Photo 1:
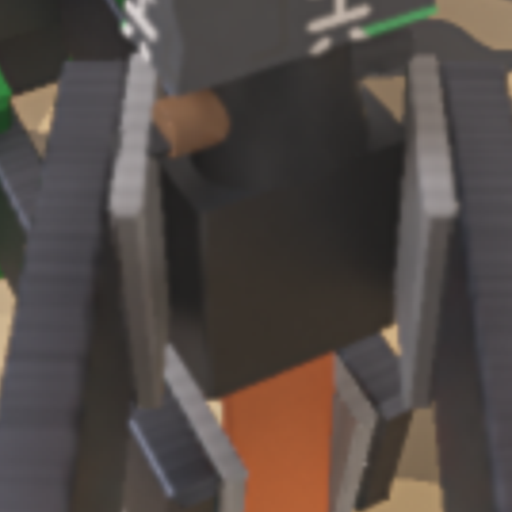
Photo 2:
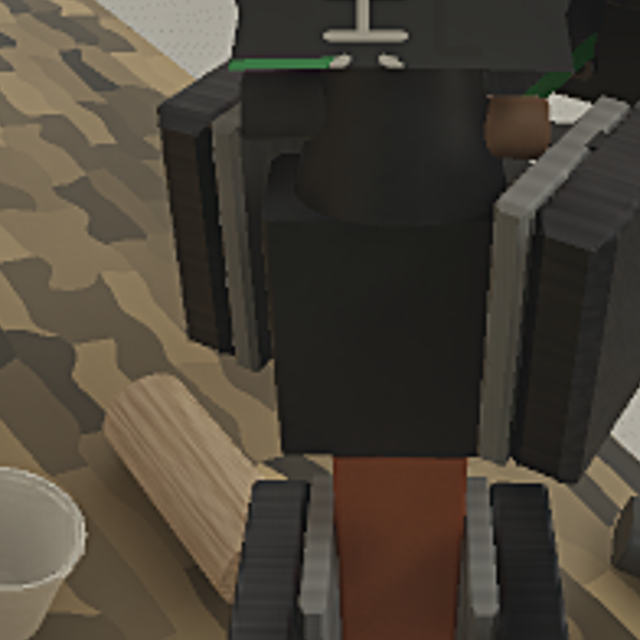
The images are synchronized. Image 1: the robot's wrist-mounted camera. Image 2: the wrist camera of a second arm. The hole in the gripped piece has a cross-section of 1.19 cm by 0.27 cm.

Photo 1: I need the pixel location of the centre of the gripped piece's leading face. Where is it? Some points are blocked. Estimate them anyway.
(279,331)

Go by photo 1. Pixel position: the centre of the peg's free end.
(278,357)

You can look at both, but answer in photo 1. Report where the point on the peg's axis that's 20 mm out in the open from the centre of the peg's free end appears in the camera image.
(278,192)

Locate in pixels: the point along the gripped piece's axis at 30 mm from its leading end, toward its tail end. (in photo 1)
(280,54)

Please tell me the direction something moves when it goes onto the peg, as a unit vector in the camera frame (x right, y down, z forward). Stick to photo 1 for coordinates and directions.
[-0.01, 0.75, 0.67]

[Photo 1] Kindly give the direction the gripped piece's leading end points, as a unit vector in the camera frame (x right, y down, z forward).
[-0.02, 0.75, 0.67]

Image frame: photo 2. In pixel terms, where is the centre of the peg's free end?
(400,450)

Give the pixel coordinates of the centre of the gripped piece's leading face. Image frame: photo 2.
(399,419)

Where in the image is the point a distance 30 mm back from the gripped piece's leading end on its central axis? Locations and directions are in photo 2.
(401,81)

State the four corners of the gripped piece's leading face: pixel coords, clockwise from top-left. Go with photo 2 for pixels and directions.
(289,381), (509,383), (516,460), (280,458)

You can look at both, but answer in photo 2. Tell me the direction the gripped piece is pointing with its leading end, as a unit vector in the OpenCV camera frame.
[0.00, 0.63, 0.78]

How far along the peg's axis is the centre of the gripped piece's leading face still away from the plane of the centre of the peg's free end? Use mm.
3.5 mm

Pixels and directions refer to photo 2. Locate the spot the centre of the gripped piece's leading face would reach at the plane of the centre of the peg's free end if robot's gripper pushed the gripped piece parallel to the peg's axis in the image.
(398,450)

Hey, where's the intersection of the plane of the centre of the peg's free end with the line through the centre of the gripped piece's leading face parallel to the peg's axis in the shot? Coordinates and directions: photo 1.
(279,357)

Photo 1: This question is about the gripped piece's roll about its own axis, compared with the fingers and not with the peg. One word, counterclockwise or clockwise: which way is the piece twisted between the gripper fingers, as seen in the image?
counterclockwise

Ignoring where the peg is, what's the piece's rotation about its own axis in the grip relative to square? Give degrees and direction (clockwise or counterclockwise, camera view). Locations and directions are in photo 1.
29° counterclockwise

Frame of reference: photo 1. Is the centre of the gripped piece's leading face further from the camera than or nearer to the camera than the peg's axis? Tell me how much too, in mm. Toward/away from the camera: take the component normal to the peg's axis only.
further, 0.1 mm

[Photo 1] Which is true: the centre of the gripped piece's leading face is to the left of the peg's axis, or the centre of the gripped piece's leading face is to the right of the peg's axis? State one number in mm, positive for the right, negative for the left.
0.1

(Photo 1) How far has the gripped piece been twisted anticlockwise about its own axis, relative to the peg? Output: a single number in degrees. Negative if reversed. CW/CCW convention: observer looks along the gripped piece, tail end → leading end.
0

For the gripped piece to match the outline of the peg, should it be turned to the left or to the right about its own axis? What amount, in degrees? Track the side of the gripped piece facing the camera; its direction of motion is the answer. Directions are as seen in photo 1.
0°
